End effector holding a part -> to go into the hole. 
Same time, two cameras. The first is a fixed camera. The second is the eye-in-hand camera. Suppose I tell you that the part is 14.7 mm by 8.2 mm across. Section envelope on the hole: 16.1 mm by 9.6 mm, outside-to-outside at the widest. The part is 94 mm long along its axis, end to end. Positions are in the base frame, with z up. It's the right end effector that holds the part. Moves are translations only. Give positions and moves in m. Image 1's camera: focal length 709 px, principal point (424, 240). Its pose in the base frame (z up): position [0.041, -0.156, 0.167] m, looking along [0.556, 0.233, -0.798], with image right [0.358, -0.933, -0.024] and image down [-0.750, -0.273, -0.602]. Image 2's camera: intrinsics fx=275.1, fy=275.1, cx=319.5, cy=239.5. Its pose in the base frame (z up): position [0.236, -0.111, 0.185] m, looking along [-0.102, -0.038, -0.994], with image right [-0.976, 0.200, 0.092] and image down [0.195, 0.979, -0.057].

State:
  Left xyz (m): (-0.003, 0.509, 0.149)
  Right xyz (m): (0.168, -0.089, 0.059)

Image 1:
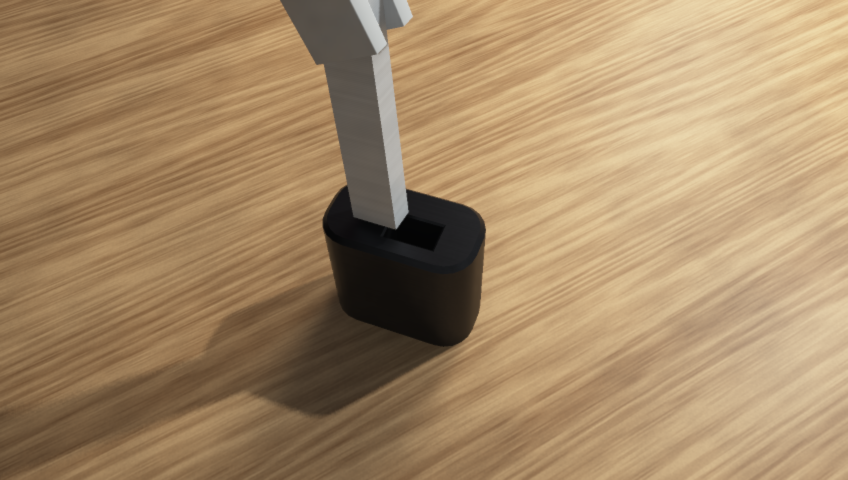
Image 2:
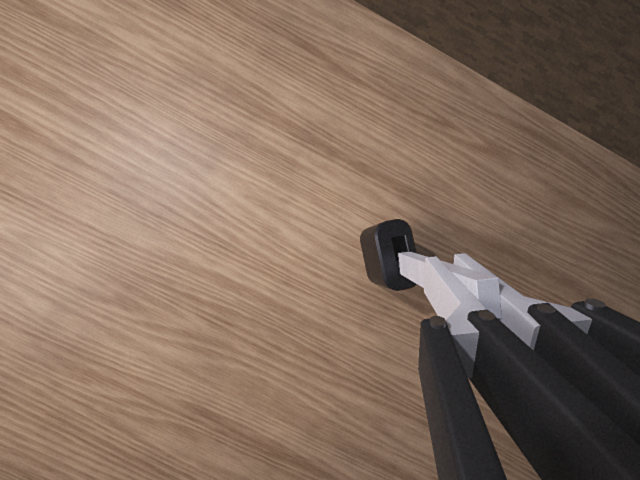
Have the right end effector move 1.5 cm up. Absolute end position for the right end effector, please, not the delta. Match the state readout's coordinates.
(0.168, -0.089, 0.074)
